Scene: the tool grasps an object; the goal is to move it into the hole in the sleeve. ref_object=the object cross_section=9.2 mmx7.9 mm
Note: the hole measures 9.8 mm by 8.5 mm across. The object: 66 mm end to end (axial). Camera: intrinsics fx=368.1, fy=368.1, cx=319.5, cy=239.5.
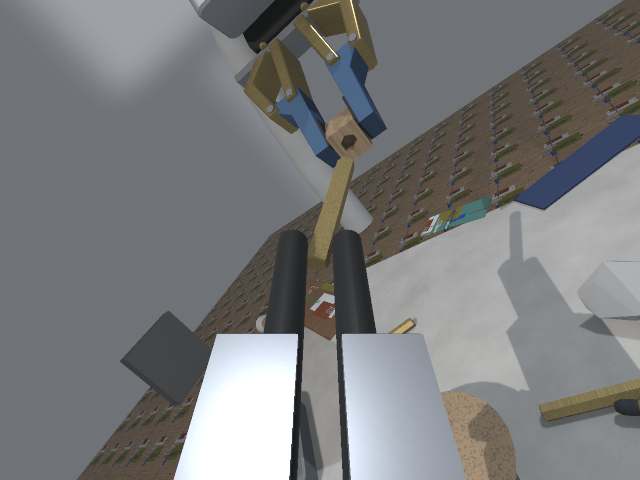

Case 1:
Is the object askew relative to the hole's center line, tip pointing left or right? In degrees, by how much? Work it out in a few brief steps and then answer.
Tip at (346, 163)
50 mm back along its center line: (324, 235)
If it were straight, that would be at (356, 217)
The difference has a component of 35.1 px left
At about 2.54 px/mm, that's 35.1 / 2.54 = 13.8 mm
Its tail end leans asin(13.8 / 50) = 16° that way, so its tip points right
Answer: right, 16°

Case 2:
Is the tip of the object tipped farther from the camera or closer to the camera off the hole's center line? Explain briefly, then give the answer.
Tip at (346, 163)
50 mm back along its center line: (324, 235)
If it were straight, that would be at (356, 217)
The difference has a component of 15.2 px farther from the camera
At about 2.11 px/mm, that's 15.2 / 2.11 = 7.2 mm
Its tail end leans asin(7.2 / 50) = 8° that way, so its tip points closer to the camera
Answer: closer

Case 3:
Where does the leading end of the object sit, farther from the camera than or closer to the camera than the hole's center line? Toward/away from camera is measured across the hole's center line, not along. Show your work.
Tip at (346, 163), hole at (349, 142)
Gap along the axis ≈ 20.7 mm
Pushed straight in, it lands at (343, 147)
Its miss has a component of 3.2 px farther from the camera
Scale that way ≈ 1.77 px/mm
Offset = 3.2 / 1.77 = 1.8 mm
Answer: farther

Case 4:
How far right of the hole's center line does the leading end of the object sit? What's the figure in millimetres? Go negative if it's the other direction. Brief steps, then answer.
Tip at (346, 163), hole at (349, 142)
Gap along the axis ≈ 20.7 mm
Pushed straight in, it lands at (343, 147)
Its miss has a component of 7.1 px left
Scale that way ≈ 1.87 px/mm
Offset = 7.1 / 1.87 = 3.8 mm
Answer: -3.8

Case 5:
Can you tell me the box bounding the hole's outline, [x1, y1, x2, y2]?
[341, 134, 358, 150]

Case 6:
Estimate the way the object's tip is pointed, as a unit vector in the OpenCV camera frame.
[0.22, -0.72, 0.66]

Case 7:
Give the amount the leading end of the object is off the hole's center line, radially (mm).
4.2 mm
